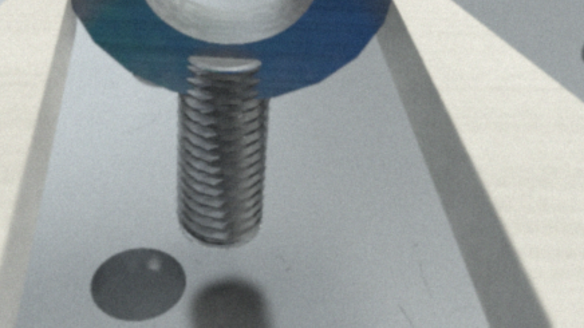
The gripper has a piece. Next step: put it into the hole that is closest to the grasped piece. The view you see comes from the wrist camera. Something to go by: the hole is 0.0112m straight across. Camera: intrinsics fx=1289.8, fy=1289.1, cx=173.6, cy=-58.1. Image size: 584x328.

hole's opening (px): (138, 283)
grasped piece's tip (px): (219, 220)
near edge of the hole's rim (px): (141, 320)
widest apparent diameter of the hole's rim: 96 px
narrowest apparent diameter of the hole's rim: 72 px
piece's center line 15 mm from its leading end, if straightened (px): (210, 119)
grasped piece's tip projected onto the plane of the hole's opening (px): (223, 264)

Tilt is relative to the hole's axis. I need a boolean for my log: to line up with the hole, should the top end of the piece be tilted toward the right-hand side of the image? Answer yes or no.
no

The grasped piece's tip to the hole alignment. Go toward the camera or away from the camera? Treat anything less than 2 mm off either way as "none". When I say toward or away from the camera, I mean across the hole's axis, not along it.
none

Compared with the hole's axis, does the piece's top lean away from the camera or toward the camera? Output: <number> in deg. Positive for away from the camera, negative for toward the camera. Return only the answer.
-1
